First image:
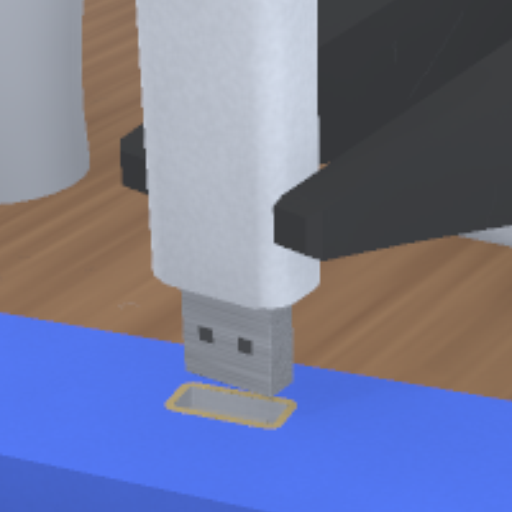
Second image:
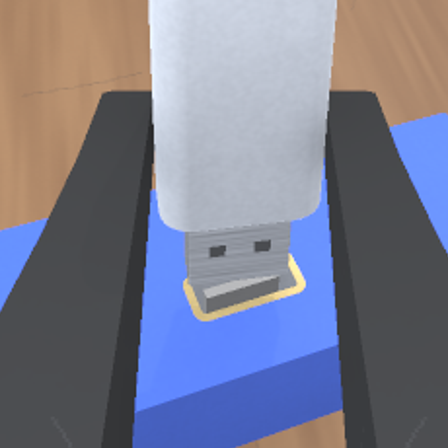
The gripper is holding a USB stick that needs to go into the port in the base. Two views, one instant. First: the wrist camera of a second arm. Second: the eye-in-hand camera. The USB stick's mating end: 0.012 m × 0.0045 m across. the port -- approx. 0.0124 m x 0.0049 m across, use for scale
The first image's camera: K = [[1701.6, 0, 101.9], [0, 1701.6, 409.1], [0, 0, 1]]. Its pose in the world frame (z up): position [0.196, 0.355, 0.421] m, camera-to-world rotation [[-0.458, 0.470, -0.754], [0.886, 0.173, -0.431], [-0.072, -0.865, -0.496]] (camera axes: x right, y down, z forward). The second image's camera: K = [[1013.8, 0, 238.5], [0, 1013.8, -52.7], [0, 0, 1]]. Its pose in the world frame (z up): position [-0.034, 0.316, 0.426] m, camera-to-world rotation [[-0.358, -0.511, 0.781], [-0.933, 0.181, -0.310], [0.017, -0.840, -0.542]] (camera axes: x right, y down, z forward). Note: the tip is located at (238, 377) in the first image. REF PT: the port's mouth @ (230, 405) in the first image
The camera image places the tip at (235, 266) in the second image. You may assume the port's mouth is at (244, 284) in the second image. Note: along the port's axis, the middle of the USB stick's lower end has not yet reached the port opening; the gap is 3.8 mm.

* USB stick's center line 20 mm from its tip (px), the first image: (232, 213)
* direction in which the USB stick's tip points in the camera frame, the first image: [0.07, 0.87, 0.50]
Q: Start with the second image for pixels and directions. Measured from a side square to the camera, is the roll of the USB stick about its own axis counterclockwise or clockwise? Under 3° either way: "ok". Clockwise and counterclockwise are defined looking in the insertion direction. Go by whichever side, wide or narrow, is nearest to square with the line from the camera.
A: counterclockwise
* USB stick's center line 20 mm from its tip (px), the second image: (238, 144)
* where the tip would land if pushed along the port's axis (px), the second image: (235, 287)
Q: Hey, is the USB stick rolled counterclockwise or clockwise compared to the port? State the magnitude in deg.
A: 12° clockwise
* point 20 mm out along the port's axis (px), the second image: (247, 166)
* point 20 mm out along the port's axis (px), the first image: (224, 245)
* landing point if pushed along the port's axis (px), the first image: (239, 406)
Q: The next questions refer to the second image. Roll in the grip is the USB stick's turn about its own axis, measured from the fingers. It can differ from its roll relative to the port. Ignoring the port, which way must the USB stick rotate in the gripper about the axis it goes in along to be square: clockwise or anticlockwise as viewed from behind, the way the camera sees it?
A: clockwise
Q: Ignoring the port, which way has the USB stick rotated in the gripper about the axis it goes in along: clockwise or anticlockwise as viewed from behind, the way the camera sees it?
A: anticlockwise
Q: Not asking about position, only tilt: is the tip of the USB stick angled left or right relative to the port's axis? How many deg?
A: 0°
